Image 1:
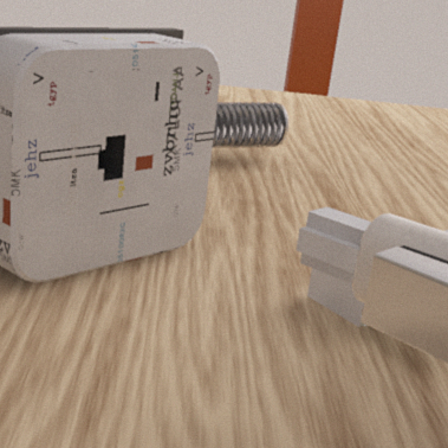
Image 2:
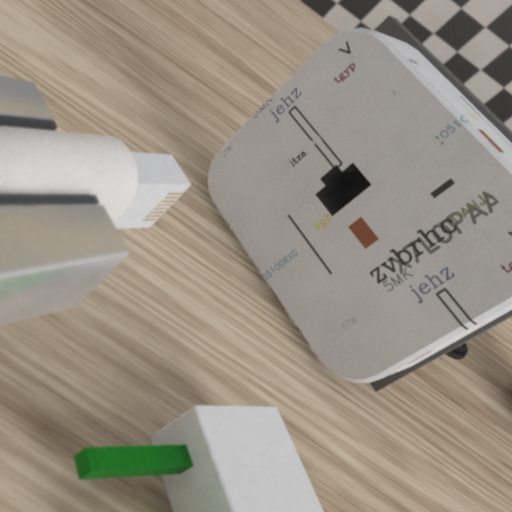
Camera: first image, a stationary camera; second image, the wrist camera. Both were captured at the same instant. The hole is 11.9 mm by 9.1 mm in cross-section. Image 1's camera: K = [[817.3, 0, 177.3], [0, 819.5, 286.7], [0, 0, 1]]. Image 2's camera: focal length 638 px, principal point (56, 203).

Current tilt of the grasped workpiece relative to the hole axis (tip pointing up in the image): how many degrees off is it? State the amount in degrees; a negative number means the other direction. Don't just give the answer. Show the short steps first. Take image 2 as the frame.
Tip at (161, 191)
30 mm back along its center line: (22, 189)
If it were straight, that would be at (22, 189)
The difference has a component of 0.0 px up in the image
At about 7.06 px/mm, that's 0.0 / 7.06 = 0.0 mm
Its back end leans asin(0.0 / 30) = 0° that way
Answer: 0
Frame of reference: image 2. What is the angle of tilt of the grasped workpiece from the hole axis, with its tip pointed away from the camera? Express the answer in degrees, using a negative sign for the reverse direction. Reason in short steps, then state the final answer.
If it were straight, the grasped workpiece would be seen about 40° from end-on
It's seen about 40° from end-on
Its back end leans 40 - 40 = 0°
Answer: 0
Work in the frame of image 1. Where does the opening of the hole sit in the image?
(114, 157)
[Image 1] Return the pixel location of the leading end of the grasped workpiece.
(312, 234)
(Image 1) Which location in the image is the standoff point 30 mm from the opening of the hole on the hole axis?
(195, 187)
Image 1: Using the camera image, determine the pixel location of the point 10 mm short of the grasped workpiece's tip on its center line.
(351, 249)
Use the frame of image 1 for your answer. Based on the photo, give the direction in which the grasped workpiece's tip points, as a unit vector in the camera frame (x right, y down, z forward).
[-0.70, -0.34, 0.63]
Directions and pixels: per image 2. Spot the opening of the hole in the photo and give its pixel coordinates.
(342, 189)
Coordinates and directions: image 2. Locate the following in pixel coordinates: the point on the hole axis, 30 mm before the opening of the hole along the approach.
(273, 188)
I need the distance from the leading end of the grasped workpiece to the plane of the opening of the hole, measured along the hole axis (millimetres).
64.7
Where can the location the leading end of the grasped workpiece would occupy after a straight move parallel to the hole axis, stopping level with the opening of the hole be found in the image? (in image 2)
(340, 193)
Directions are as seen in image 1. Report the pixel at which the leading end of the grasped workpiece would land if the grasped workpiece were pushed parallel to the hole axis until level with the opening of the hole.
(115, 161)
